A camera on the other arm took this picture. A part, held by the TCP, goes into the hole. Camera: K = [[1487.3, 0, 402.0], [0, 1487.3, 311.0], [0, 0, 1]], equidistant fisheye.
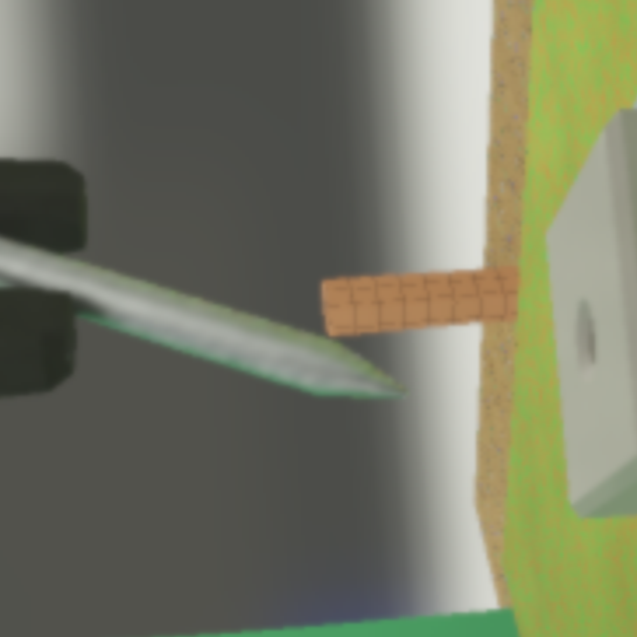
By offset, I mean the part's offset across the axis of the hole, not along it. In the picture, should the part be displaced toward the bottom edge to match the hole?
No

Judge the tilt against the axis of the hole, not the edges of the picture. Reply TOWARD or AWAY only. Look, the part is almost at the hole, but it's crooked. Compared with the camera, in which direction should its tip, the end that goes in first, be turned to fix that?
AWAY

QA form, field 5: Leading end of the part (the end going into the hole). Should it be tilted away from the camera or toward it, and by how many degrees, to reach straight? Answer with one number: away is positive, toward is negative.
21°

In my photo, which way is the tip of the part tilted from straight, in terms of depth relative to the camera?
Toward the camera

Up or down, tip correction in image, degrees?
Up 19°

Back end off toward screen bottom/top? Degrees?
Toward screen top, 19°

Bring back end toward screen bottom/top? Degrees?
Toward screen bottom, 19°
